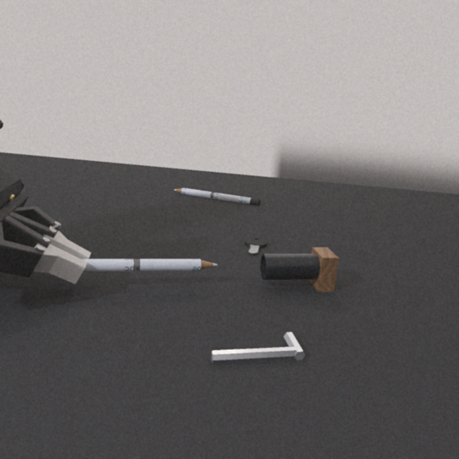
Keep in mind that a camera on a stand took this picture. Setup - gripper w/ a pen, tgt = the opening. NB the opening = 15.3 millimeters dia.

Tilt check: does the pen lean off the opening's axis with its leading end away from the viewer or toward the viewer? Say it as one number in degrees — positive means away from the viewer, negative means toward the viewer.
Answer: 3
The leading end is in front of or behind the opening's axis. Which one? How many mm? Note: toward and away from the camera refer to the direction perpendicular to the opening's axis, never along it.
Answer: Can't tell exactly from this view: somewhere between 2 mm in front and 10 mm behind. A closer look or another angle would help.
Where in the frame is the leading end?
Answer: x=217, y=264
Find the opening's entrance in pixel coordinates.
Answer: x=263, y=266
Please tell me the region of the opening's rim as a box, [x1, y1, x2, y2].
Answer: [260, 255, 265, 277]
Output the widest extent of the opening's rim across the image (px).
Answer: 22
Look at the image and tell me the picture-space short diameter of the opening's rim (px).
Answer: 5
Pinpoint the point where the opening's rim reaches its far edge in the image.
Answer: x=260, y=266
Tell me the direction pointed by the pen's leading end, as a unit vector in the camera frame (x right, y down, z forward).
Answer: [0.98, 0.01, 0.21]
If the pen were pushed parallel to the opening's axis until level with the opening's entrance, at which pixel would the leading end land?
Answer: x=262, y=264
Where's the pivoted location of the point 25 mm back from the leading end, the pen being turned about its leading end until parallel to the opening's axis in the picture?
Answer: x=181, y=265
